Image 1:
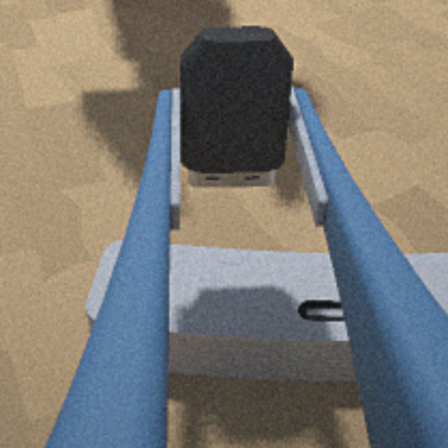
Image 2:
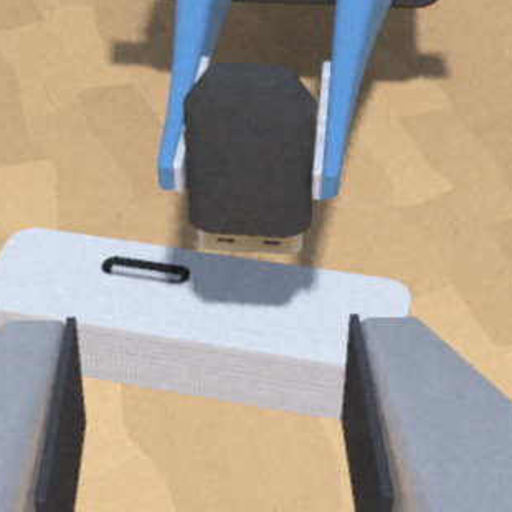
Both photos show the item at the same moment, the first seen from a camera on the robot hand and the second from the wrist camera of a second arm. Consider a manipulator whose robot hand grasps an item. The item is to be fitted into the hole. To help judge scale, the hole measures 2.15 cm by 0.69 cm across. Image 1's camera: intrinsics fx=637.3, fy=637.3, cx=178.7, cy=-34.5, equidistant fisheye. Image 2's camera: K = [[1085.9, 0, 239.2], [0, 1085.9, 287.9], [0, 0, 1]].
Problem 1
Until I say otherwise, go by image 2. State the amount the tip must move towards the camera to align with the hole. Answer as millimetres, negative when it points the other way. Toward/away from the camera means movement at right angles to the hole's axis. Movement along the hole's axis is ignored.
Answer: -25

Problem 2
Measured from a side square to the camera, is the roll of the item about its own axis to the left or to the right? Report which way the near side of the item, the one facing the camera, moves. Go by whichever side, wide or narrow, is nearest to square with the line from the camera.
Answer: Left

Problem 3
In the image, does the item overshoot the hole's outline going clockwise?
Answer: No.

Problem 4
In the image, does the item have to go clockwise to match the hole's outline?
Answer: Yes.
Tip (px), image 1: (231, 180)
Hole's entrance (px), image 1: (342, 310)
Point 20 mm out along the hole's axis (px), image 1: (355, 253)
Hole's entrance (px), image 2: (145, 270)
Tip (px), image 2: (250, 243)
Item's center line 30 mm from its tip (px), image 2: (249, 115)
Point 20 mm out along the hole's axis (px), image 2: (139, 200)
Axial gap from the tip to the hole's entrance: 26 mm
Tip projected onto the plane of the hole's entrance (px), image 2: (250, 338)
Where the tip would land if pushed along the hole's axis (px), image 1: (226, 257)

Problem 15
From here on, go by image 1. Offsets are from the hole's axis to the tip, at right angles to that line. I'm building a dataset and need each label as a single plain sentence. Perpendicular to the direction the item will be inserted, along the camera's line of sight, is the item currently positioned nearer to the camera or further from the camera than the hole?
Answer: It is positioned further from the camera.

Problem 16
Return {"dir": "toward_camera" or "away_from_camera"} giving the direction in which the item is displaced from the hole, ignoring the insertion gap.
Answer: {"dir": "away_from_camera"}
